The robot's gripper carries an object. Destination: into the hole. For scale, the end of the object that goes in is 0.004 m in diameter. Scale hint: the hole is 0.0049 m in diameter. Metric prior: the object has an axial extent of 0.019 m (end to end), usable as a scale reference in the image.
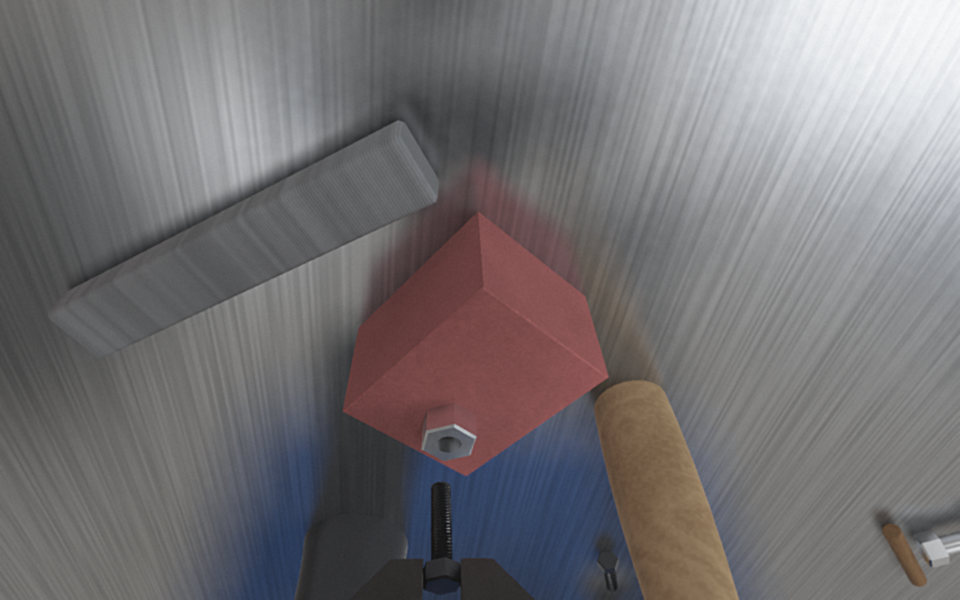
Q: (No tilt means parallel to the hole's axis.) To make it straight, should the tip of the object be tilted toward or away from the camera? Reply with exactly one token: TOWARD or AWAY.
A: AWAY
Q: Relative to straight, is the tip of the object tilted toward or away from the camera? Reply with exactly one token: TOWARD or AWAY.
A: TOWARD
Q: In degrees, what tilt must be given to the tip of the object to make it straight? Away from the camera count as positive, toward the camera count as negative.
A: +2°
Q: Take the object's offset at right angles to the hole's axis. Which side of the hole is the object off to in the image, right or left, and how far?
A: Left, 1 mm
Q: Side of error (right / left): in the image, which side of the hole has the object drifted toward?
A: Left
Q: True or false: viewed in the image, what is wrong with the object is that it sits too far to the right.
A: False
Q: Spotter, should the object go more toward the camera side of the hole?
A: Yes
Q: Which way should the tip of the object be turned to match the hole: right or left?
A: Right
